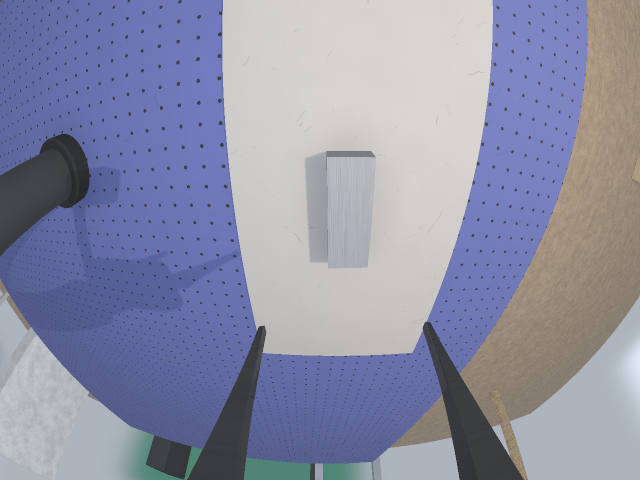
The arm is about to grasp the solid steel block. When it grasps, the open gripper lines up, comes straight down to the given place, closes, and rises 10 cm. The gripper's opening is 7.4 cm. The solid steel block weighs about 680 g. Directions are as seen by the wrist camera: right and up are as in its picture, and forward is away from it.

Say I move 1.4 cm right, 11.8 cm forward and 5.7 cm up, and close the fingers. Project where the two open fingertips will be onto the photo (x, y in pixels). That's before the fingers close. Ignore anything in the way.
(307, 221) and (390, 221)

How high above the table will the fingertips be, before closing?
1.5 cm

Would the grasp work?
Yes
